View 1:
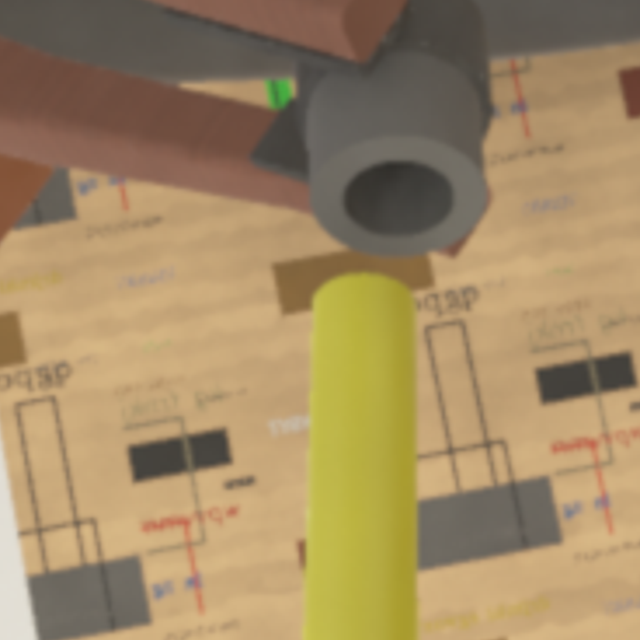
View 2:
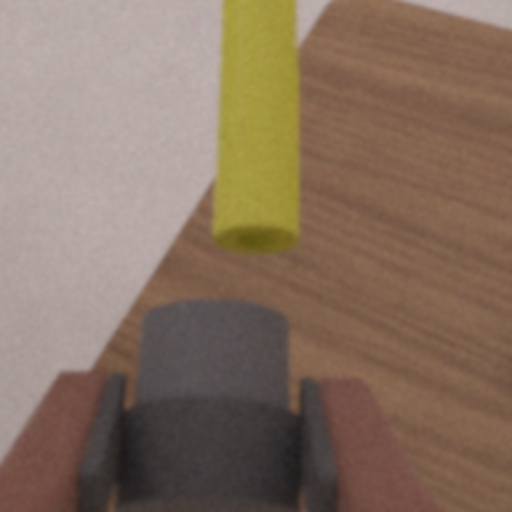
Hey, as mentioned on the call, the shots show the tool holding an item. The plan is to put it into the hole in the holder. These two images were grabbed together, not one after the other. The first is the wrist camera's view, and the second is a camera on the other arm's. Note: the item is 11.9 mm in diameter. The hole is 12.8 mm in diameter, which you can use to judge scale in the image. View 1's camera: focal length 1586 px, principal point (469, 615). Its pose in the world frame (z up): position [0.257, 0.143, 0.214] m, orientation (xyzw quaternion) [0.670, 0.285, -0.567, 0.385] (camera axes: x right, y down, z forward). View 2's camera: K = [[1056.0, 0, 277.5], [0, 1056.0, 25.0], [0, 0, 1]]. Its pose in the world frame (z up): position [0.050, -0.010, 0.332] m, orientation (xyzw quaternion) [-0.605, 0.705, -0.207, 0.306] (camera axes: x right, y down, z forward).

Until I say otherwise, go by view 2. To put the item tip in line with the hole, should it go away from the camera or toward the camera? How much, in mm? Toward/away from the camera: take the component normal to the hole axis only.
away, 6 mm

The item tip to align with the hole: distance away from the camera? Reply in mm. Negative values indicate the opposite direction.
6

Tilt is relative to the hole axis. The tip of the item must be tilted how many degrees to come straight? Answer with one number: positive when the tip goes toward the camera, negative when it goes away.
+2°

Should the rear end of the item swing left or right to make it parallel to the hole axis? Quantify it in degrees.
0 degrees
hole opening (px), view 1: (398, 199)
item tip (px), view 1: (364, 306)
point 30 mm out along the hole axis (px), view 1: (409, 423)
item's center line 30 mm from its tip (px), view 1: (362, 536)
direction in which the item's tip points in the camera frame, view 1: [-0.02, -0.90, 0.44]
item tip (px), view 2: (256, 240)
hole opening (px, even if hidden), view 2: (215, 323)
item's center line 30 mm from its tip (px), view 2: (259, 51)
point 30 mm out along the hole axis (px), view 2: (224, 128)
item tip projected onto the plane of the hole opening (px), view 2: (254, 309)
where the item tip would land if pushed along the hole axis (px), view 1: (362, 239)

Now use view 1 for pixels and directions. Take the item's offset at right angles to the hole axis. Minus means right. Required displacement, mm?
-4 mm

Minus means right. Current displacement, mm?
4 mm
